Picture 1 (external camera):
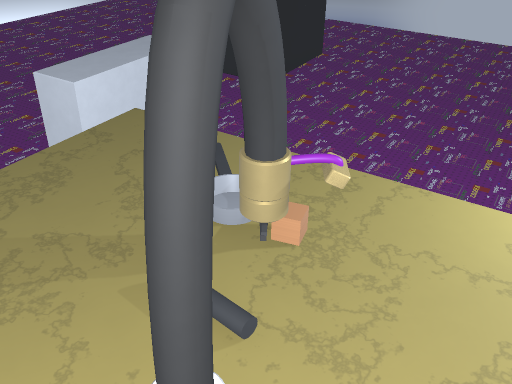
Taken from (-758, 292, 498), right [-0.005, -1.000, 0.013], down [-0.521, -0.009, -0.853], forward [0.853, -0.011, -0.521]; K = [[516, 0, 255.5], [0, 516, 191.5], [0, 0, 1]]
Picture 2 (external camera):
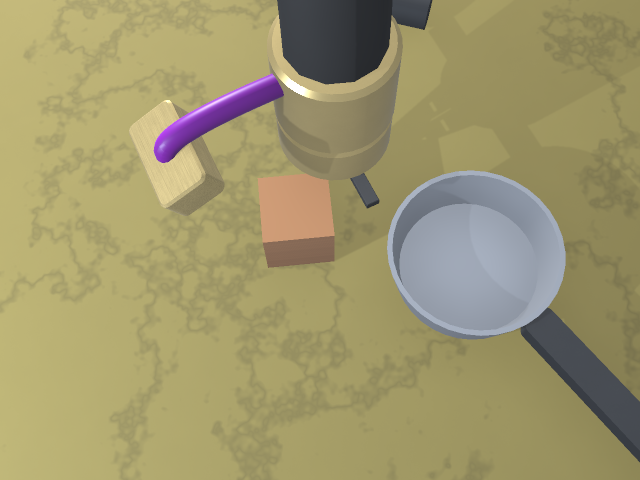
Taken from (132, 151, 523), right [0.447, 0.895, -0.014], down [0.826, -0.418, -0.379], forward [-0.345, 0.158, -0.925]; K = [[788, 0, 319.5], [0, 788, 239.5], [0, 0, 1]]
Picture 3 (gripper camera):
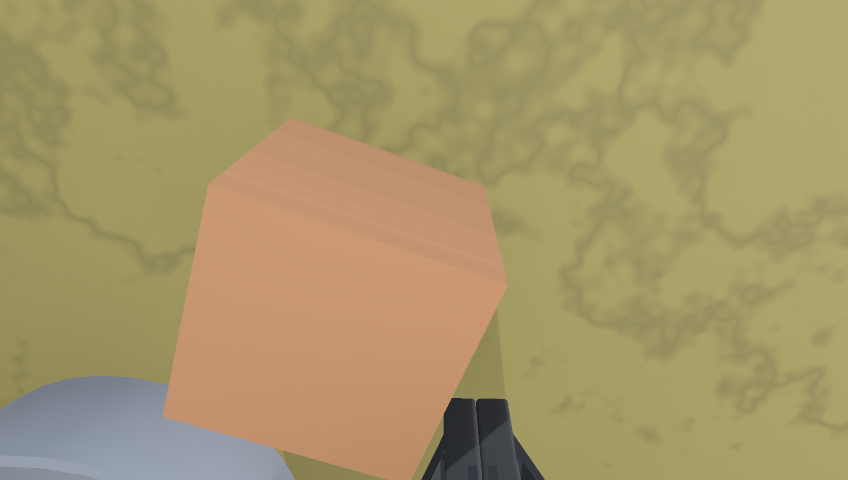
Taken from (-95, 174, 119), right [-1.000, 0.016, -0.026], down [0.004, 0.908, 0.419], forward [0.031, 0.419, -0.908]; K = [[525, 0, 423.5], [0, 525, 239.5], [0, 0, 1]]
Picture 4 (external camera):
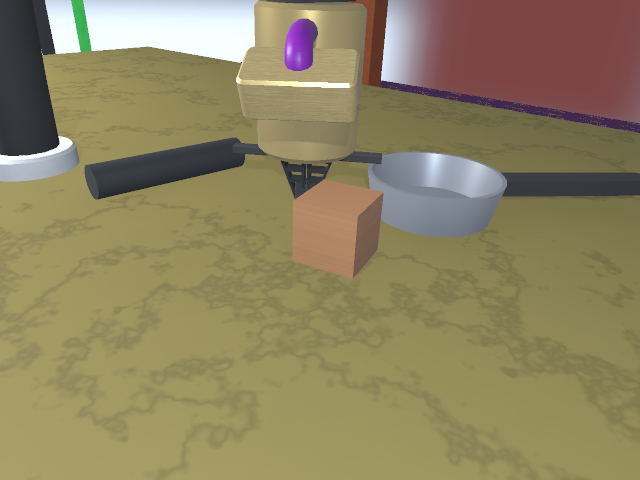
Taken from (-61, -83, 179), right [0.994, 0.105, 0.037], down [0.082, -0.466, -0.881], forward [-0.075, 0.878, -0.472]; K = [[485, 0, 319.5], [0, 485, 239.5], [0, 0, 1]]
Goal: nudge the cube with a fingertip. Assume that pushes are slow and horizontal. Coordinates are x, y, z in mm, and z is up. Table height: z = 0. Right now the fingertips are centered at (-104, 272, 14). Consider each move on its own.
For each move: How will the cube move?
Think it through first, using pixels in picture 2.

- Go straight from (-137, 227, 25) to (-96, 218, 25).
Center of mass: (297, 220)
Path: (257, 150) to (270, 201)
Looking along the push, its line passes 14 mm right of the center of mass.
Pushing on the right turns it counterclockwise.
Answer: It slides, and turns counterclockwise by about 25° (seen from above).

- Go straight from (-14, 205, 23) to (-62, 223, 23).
Center of mass: (297, 220)
Path: (305, 311) to (298, 238)
The line of the push goes through the center of mass.
That leaves almost no lever to turn it.
Answer: It slides along with almost no turn.
